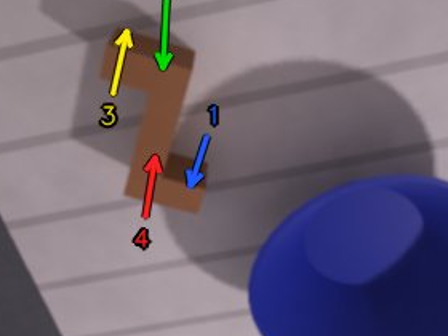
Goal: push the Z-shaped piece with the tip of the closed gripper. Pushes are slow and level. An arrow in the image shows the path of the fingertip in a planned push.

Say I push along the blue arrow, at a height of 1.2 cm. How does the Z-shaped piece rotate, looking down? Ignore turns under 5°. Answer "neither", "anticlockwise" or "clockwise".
clockwise
